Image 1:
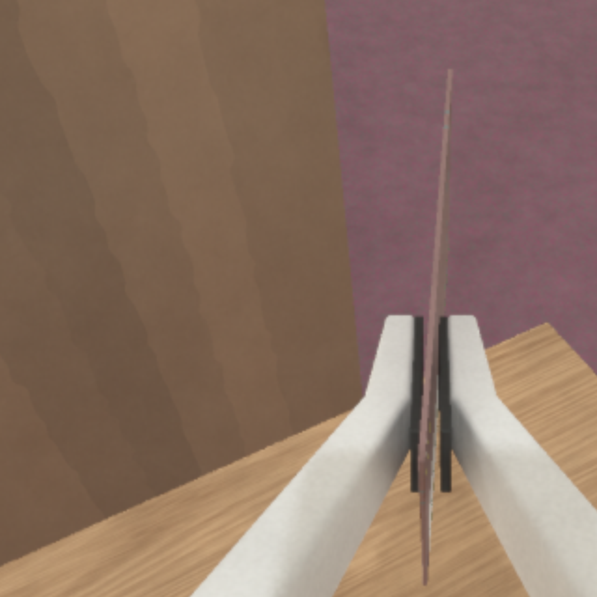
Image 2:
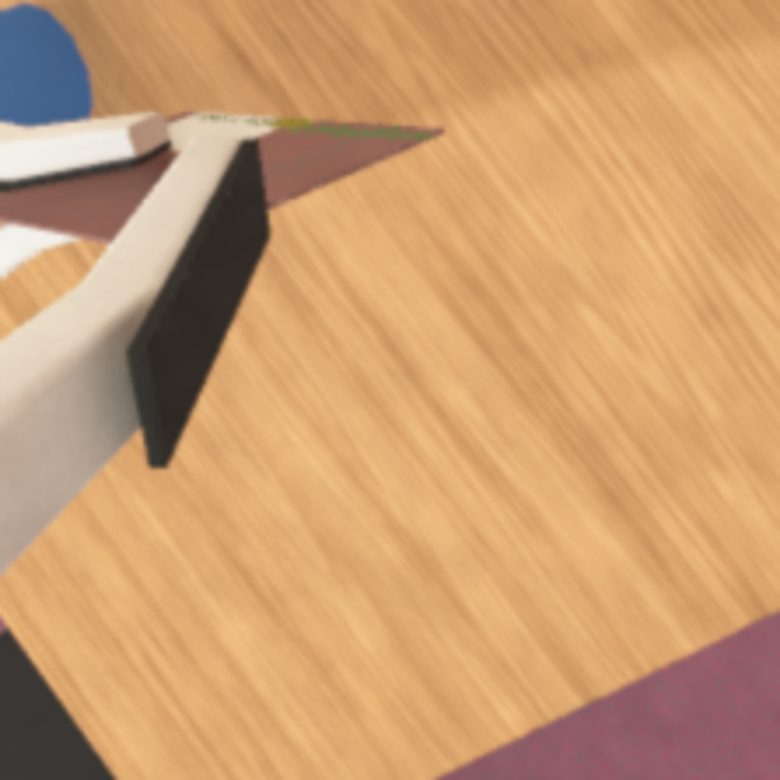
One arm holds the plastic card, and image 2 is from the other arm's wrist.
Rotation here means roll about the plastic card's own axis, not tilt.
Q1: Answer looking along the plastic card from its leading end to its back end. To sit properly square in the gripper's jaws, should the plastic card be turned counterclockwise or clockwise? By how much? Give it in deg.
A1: 0.2° counterclockwise
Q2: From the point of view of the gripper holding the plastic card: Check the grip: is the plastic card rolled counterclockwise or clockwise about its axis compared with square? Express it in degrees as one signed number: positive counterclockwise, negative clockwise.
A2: 0.2
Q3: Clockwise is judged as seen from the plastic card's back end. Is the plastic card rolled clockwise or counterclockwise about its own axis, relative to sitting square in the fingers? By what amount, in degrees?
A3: 0.2° counterclockwise
